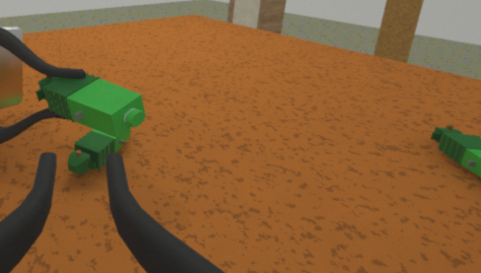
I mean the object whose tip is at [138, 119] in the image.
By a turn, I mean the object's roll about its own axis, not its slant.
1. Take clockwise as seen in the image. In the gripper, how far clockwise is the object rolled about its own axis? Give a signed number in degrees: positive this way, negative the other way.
-19
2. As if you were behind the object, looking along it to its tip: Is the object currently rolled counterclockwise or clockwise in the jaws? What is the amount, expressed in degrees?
Clockwise, 19 deg
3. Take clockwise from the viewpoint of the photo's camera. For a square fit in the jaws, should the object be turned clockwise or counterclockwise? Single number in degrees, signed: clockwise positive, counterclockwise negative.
19
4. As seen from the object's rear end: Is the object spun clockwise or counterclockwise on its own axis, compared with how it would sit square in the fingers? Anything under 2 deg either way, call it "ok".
Clockwise
